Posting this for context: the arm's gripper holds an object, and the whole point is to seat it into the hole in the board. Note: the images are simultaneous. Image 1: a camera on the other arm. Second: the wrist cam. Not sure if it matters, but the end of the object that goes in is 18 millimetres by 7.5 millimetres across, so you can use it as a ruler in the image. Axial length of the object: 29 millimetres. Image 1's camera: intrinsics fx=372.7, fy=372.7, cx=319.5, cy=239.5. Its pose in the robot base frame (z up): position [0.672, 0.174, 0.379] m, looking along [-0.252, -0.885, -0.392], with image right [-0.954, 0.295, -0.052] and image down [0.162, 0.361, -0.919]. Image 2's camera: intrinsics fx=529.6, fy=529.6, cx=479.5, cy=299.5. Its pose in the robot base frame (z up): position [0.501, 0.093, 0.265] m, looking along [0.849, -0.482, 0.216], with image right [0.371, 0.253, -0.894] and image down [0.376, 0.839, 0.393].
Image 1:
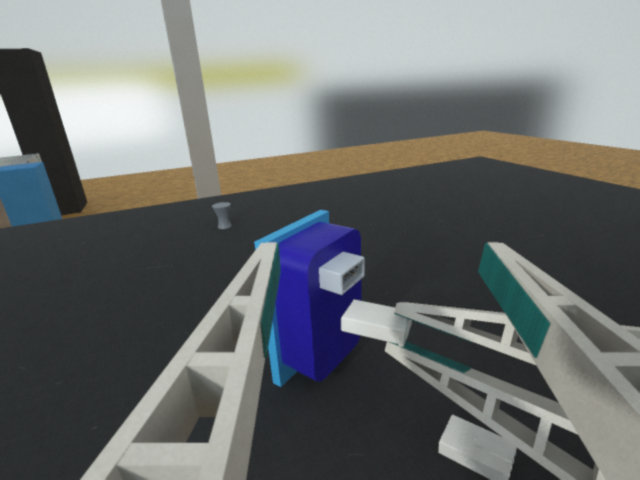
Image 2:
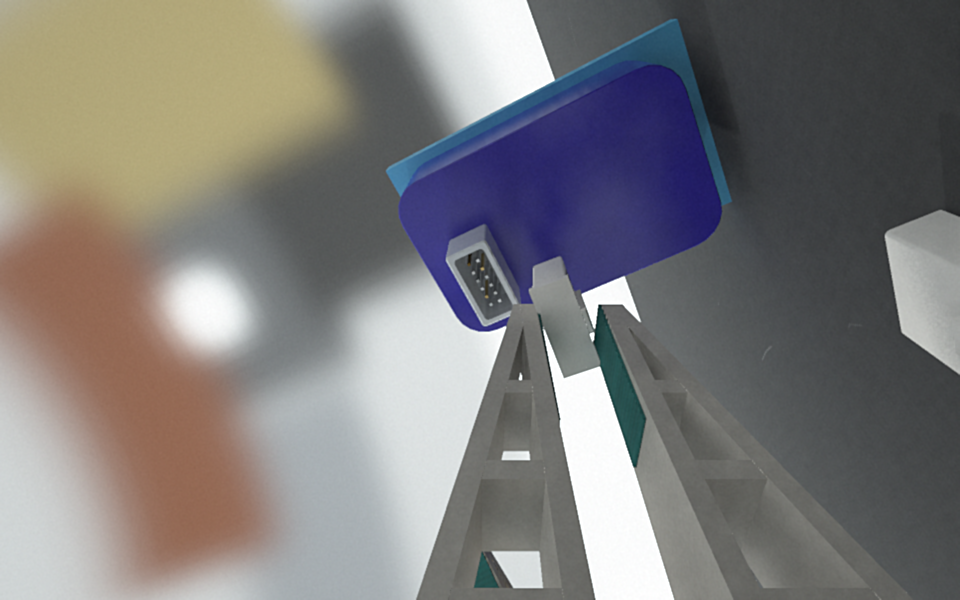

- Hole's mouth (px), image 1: (353, 275)
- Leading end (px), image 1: (347, 314)
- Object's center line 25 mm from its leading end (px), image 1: (400, 325)
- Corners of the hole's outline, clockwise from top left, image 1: (342, 276), (363, 260), (363, 274), (343, 291)
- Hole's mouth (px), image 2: (484, 285)
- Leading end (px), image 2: (559, 294)
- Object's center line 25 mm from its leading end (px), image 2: (564, 323)
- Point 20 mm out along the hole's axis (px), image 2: (483, 324)
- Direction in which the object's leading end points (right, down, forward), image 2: [0.10, -0.25, 0.96]
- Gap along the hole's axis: 0.23 cm
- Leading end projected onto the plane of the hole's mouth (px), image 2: (558, 290)
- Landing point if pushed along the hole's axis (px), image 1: (343, 313)
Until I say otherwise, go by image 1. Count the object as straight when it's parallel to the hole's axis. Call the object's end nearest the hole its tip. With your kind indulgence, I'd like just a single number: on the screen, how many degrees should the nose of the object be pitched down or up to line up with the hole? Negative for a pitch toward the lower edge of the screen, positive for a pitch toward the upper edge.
+7°
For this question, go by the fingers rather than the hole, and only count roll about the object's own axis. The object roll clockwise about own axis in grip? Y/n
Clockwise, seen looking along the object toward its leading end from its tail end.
No
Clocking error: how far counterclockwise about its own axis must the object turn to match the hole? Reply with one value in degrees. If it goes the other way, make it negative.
3
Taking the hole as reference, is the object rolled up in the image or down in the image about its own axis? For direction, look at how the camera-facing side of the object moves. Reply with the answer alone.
Up
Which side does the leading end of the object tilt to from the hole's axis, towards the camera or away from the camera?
Towards
